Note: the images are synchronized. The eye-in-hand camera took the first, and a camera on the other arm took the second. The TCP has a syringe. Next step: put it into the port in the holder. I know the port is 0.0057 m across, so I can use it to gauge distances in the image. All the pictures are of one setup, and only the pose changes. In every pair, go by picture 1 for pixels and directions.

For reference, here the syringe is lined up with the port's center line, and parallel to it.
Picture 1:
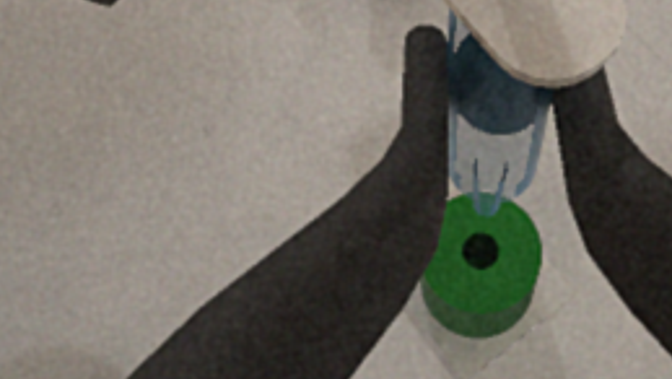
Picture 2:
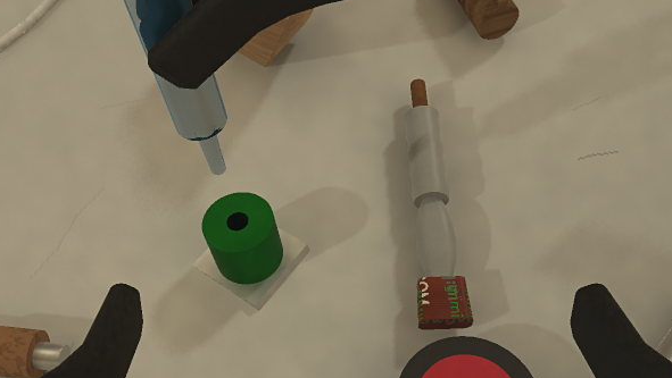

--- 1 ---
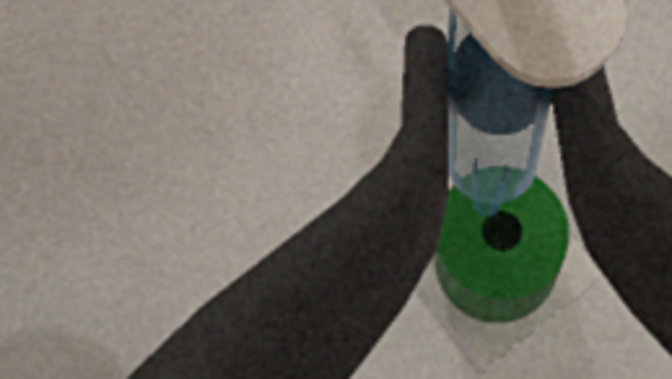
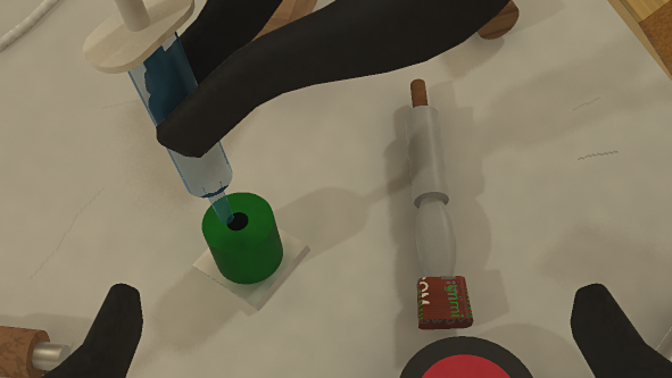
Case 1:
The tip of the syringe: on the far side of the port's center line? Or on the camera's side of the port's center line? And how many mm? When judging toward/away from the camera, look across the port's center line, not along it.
1.6 mm to the far side

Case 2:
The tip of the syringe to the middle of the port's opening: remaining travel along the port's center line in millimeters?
5.6 mm
